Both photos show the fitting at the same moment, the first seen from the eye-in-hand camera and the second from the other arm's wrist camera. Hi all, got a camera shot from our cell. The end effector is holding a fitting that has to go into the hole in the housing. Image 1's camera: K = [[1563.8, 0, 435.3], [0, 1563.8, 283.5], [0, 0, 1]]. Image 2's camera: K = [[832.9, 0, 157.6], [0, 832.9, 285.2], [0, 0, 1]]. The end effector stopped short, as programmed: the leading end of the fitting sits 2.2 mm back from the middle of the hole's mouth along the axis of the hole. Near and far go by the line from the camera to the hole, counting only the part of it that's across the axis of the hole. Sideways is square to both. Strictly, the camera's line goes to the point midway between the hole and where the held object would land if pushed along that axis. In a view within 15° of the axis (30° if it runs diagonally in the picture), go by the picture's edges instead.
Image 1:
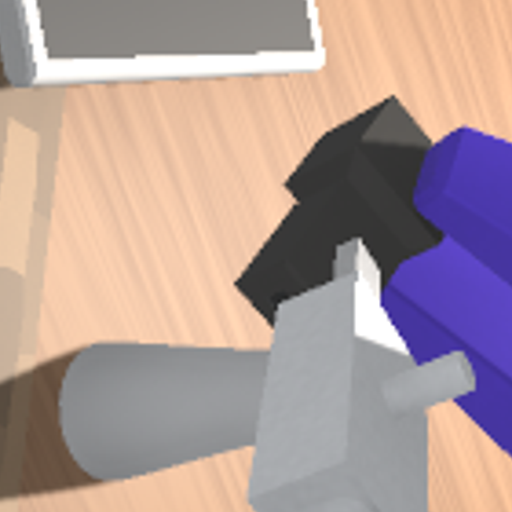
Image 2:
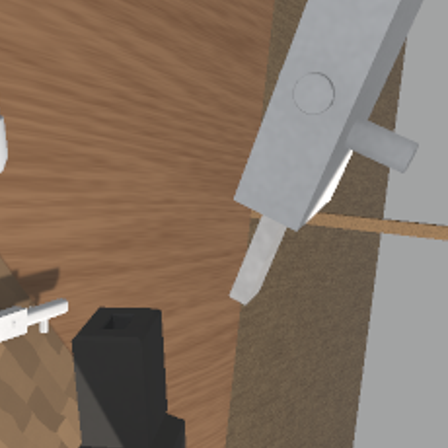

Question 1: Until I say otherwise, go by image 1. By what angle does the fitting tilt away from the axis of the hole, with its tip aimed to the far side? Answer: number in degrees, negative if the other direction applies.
19

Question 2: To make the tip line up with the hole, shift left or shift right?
left

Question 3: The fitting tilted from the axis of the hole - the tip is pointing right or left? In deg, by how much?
16 deg left

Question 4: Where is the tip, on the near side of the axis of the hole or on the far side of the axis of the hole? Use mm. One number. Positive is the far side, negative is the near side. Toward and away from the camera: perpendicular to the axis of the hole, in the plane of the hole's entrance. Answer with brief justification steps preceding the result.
Image 1: tip at [358, 259], hole at [291, 312]
Image 2: tip at [243, 294], hole at [117, 321]
Let g be the gap along the axis, d the offset away from image 1's camera, and s the offset to the right in image 1
s ≈ 2.0 mm
In image 1 it looks -6.3 mm out along the axis: 0.77 g + 0.63 d - 0.01 s = -6.3
In image 2 it looks 12.7 mm across the axis (right is positive): -1.0 d + 0.07 s = 12.7
Solving: g = 2.1 mm, d = -12.6 mm
So: -12.6
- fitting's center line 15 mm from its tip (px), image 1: [351, 377]
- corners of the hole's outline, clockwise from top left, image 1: [267, 299], [284, 291], [314, 326], [298, 333]
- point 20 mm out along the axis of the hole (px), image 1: [171, 481]
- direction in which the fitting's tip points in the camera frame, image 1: [0.00, -0.55, 0.83]
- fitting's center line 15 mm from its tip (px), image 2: [300, 160]
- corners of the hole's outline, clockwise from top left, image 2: [112, 314], [133, 314], [123, 328], [102, 328]
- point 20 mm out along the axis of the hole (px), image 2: [101, 121]
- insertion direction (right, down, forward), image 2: [0.06, 0.95, 0.31]
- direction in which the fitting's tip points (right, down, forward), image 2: [-0.29, 0.81, 0.51]
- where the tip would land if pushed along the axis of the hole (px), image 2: [244, 314]
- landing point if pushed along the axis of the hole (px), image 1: [370, 242]

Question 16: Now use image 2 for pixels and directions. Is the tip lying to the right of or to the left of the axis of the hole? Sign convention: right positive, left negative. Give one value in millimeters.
12.8
